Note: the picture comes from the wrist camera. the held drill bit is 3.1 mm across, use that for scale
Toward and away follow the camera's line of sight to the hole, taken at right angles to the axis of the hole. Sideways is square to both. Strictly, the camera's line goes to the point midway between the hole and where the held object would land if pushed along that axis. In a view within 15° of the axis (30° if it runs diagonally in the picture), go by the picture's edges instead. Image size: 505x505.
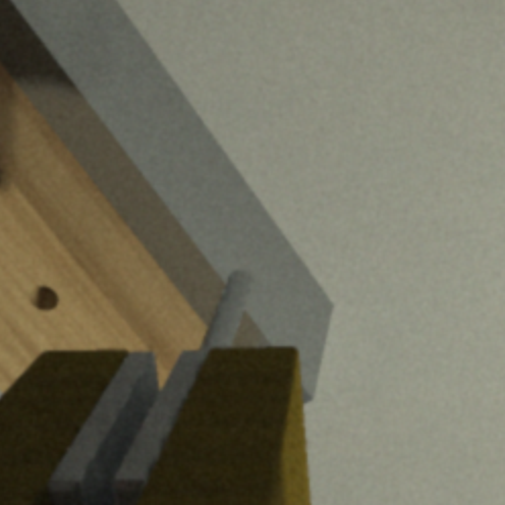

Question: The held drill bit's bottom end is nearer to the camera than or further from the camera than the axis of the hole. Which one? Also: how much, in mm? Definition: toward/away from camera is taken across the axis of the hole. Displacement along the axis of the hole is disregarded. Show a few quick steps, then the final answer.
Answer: Leading end at [241, 279], hole at [43, 298]
Gap along the axis ≈ 4.8 mm
Pushed straight in, it lands at [249, 258]
Its miss has a component of 126.0 px nearer to the camera
Scale that way ≈ 6.68 px/mm
Offset = 126.0 / 6.68 = 18.9 mm
=> nearer, 18.9 mm
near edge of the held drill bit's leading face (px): [247, 269]
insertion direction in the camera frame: [0.00, -0.39, 0.92]
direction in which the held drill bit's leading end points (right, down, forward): [0.00, -0.39, 0.92]
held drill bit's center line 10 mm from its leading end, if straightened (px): [223, 326]
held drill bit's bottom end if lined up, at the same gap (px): [28, 319]
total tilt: 0°
